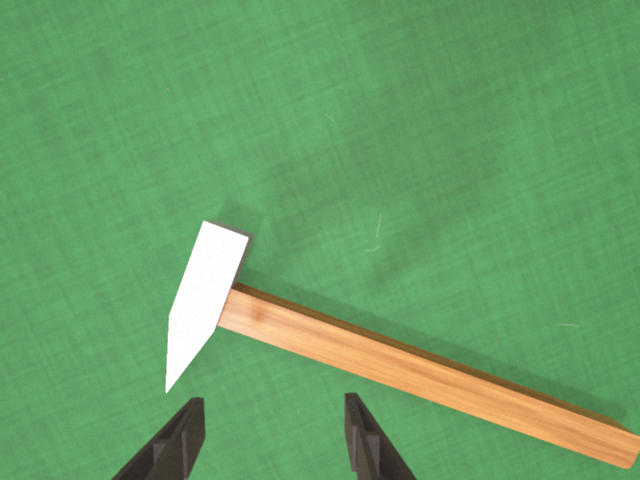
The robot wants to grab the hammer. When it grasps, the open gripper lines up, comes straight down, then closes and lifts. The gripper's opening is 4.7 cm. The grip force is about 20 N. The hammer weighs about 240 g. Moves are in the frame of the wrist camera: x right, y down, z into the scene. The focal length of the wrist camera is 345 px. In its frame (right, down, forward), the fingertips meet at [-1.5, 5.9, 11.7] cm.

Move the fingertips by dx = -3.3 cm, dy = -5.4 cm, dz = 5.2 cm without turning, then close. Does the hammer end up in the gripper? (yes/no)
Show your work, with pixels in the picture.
Open fingertips: [173, 252] and [270, 251]
Their height above the table: 0.3 cm
Way in: clear.
The fingers overlap it by 1.7 cm from their tips.
Width at the pads: 2.6 cm
Once gripped, the pads press on it head-on.
Weight: about 240 g
Center of mass: [245, 305], 2.7 cm horizontally from the middle of where it's gripped
The pads can hold that.
Answer: yes

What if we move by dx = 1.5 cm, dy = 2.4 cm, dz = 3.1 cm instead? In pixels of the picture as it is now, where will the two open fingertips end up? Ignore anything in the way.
[264, 435] and [374, 431]

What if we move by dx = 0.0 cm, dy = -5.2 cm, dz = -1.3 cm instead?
[190, 264] and [347, 262]

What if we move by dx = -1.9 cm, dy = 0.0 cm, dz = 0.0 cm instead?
[149, 417] and [290, 412]

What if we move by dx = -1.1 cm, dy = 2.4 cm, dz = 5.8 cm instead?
[221, 406] and [314, 403]
